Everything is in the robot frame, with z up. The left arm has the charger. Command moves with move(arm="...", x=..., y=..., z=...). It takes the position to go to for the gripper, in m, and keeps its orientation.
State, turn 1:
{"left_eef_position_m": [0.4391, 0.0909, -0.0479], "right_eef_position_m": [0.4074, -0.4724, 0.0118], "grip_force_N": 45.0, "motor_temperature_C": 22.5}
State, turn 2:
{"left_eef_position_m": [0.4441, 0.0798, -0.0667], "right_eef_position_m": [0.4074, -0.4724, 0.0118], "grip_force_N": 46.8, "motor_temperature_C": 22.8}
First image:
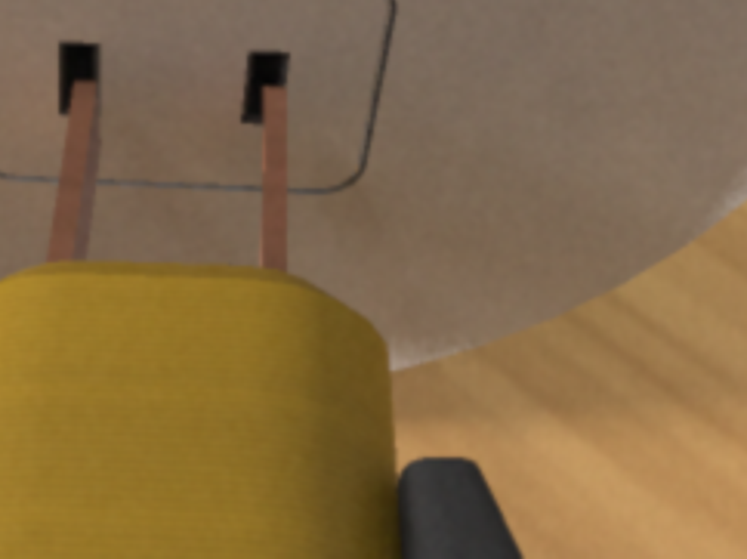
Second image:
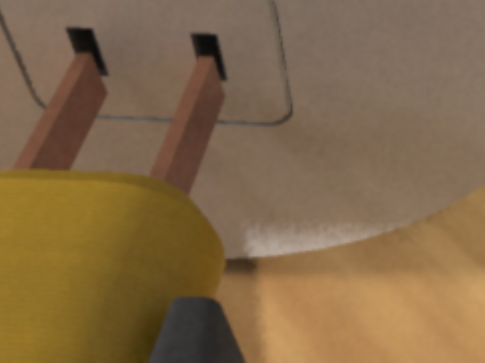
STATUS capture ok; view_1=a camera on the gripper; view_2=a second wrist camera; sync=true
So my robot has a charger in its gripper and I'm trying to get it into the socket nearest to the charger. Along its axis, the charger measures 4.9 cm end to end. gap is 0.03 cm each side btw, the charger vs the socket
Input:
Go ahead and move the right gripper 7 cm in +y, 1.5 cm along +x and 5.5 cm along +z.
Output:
move(arm="right", x=0.4224, y=-0.4024, z=0.0668)
